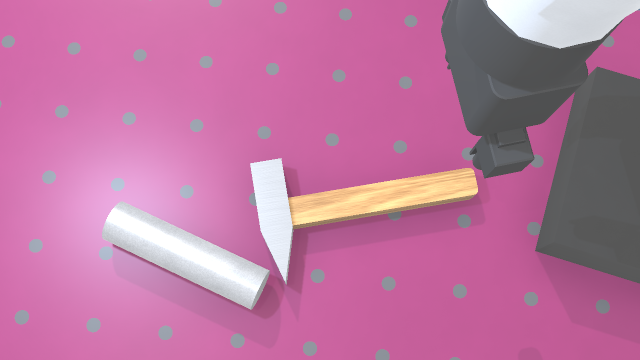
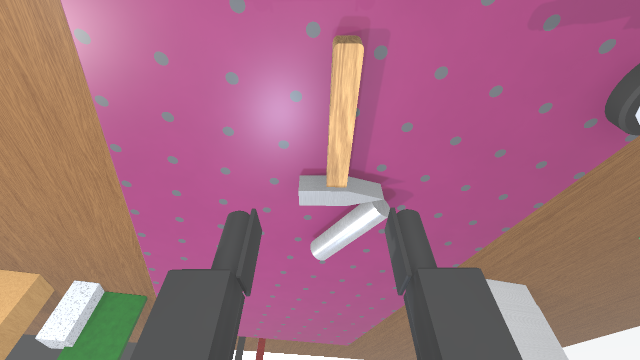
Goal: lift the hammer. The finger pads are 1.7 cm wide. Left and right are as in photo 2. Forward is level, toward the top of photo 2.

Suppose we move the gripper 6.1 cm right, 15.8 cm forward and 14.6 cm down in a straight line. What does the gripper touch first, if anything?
The box
